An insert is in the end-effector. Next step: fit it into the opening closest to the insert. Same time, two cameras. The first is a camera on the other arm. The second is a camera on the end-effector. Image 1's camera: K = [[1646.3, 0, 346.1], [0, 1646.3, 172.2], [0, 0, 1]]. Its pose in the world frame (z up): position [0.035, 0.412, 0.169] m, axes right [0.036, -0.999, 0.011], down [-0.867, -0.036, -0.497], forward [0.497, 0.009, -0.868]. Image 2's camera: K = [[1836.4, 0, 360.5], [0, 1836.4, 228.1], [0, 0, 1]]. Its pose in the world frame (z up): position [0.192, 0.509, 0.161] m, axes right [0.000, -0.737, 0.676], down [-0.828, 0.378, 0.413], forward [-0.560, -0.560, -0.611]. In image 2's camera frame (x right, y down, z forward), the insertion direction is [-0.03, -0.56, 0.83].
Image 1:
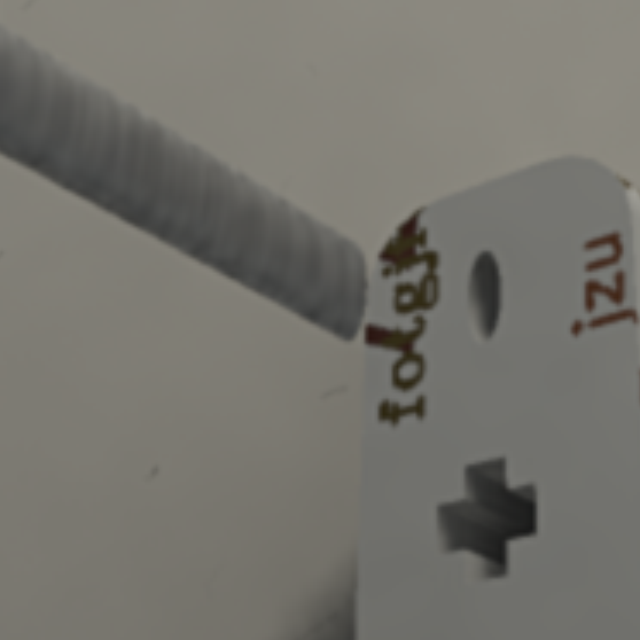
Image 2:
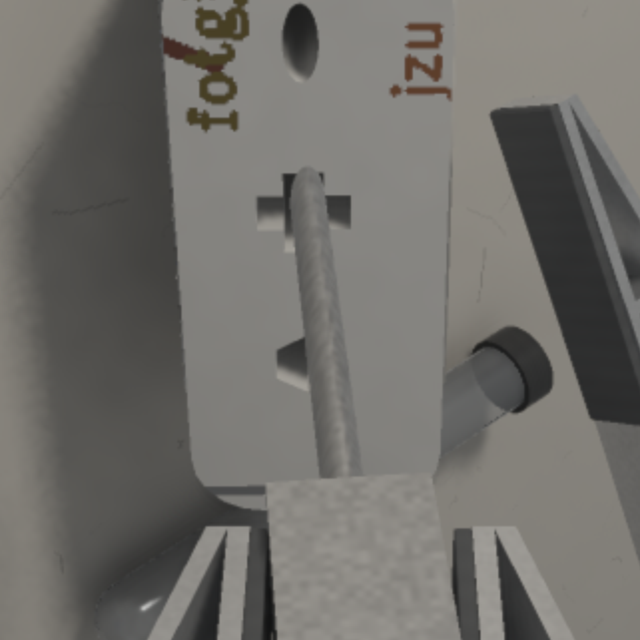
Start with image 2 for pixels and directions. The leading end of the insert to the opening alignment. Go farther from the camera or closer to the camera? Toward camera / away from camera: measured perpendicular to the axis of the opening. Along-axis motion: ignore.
closer
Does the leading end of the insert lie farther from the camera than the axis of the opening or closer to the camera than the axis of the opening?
farther
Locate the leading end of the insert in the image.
(307, 202)
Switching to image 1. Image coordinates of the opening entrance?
(484, 296)
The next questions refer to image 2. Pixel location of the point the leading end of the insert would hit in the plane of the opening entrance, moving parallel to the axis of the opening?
(306, 103)
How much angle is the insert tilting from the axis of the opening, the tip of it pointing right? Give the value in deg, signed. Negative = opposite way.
-4
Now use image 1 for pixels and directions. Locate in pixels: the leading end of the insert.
(352, 292)
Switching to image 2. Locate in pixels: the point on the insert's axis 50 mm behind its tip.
(354, 579)
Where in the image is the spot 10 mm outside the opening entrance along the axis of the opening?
(300, 91)
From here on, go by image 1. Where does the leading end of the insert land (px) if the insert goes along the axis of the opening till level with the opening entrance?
(489, 367)
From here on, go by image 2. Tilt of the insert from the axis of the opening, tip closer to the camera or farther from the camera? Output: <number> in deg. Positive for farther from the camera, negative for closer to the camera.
-1
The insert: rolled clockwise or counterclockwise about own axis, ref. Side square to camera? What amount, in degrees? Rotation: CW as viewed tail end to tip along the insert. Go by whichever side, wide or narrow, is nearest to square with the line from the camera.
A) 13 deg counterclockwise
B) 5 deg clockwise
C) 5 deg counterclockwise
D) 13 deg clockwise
B
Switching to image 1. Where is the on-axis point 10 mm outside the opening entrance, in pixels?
(417, 256)
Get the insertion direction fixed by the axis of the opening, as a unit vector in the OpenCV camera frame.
[0.64, 0.40, 0.65]
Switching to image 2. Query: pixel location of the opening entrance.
(300, 43)
